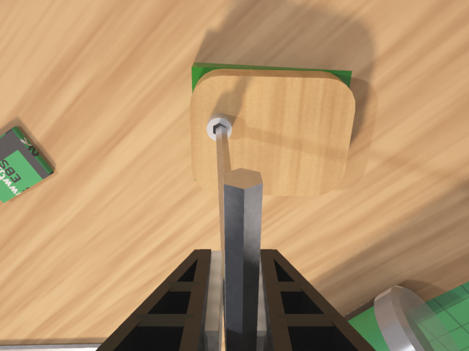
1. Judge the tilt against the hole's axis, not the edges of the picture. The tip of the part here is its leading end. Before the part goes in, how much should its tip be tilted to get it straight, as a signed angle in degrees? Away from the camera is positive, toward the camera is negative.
+1.7°
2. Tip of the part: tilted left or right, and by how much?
Left by 3.7°
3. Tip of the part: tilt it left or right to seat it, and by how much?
Right by 3.7°
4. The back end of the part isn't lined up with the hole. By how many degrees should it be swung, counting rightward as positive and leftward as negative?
-3.7°
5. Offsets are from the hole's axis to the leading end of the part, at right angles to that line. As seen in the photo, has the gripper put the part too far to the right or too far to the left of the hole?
It has put it too far to the right.
